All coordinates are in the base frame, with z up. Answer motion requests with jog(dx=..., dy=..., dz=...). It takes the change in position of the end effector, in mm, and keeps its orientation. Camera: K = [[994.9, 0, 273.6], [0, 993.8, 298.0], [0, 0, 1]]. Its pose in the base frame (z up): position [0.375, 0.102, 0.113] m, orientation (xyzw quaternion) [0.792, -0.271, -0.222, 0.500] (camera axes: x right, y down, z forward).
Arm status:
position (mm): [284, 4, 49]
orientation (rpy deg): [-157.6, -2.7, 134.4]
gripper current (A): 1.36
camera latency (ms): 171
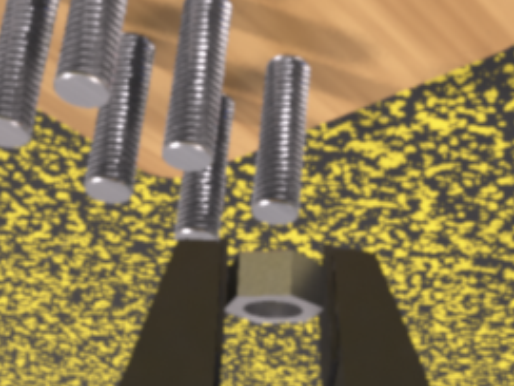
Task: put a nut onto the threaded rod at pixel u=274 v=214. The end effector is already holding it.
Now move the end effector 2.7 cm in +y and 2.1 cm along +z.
jog(dx=0, dy=27, dz=21)
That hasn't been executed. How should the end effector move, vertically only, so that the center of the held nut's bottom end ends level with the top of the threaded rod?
jog(dx=0, dy=0, dz=-15)
